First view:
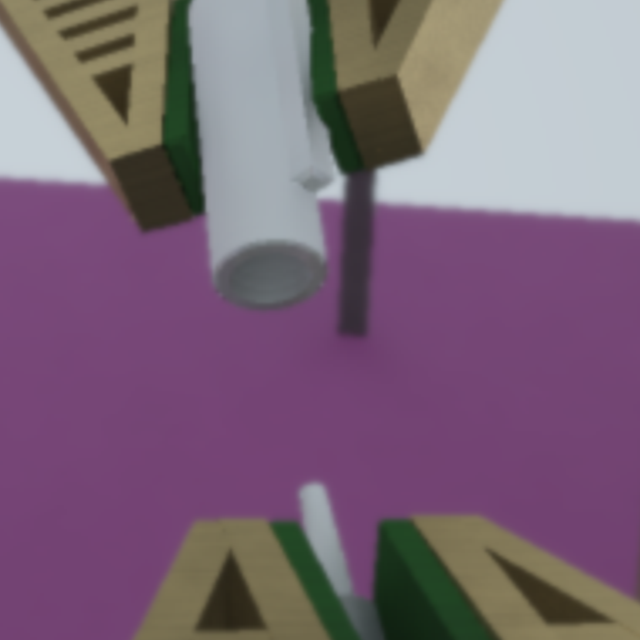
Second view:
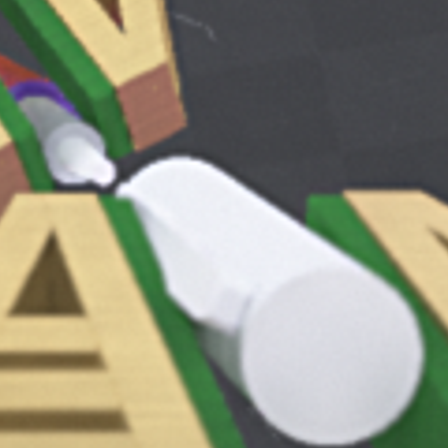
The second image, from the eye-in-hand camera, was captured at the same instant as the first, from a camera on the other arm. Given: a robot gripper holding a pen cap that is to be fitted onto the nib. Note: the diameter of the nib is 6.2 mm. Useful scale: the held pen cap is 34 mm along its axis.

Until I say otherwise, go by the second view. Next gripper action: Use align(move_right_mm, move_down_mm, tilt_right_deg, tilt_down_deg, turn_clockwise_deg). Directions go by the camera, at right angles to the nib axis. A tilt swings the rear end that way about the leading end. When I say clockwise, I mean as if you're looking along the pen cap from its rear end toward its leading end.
align(0.1, 0.1, 4, 0, 0)
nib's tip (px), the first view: (312, 490)
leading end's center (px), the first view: (270, 278)
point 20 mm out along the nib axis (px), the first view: (271, 288)
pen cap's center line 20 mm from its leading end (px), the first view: (249, 110)
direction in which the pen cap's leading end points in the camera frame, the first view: [-0.03, 0.78, -0.63]
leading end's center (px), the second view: (178, 223)
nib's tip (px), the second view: (104, 173)
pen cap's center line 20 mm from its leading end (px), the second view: (258, 292)
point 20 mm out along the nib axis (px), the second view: (175, 221)
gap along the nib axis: 21 mm
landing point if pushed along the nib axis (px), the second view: (103, 172)
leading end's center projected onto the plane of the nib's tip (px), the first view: (313, 489)

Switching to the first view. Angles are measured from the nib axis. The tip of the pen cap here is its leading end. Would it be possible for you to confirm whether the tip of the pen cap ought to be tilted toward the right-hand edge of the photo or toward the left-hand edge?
It ought to be tilted toward the right-hand edge.

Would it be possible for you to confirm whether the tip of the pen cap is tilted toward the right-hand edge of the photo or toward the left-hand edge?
It is tilted toward the left-hand edge.

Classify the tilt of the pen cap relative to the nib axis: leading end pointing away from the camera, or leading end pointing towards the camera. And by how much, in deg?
0°
